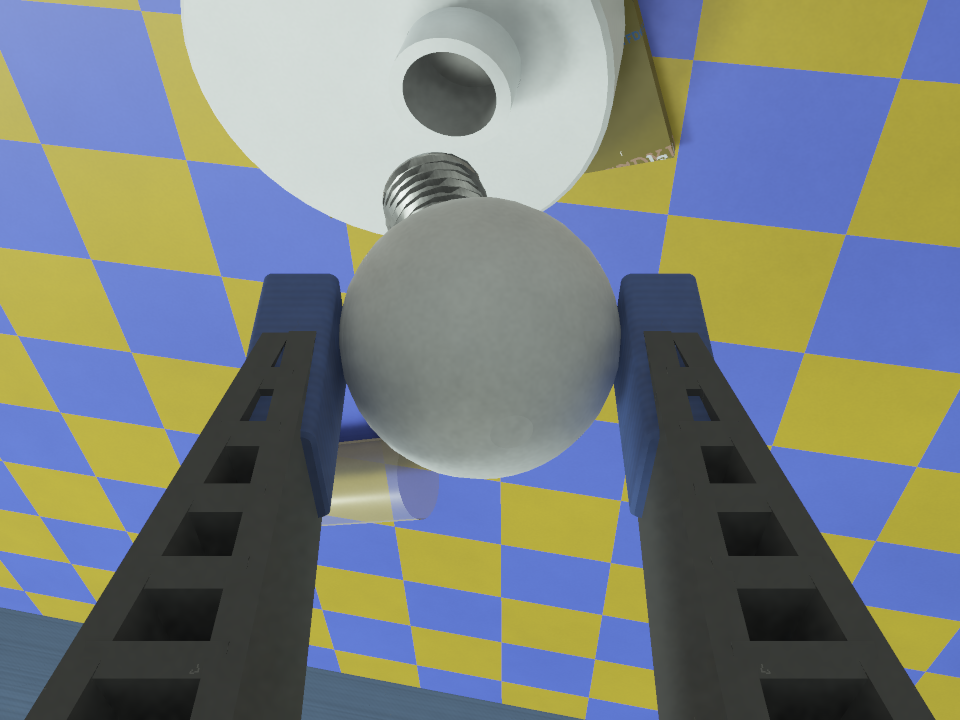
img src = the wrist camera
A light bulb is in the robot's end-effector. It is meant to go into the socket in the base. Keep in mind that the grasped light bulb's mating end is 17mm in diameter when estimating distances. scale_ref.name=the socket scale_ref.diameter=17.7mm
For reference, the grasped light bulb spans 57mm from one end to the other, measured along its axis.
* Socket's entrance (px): (449, 95)
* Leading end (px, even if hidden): (431, 196)
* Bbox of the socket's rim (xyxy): [402, 52, 496, 136]
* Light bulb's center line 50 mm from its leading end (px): (498, 393)
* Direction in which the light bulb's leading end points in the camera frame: [-0.20, -0.62, 0.76]
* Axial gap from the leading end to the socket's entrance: 0.0281 m
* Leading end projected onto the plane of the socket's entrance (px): (467, 100)
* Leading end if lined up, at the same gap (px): (411, 190)

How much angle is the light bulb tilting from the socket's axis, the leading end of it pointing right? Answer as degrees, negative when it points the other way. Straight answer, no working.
-19

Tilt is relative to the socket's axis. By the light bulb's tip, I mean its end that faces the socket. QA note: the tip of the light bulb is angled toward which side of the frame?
Left

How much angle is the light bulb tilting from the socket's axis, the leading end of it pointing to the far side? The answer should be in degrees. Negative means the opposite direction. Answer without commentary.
17
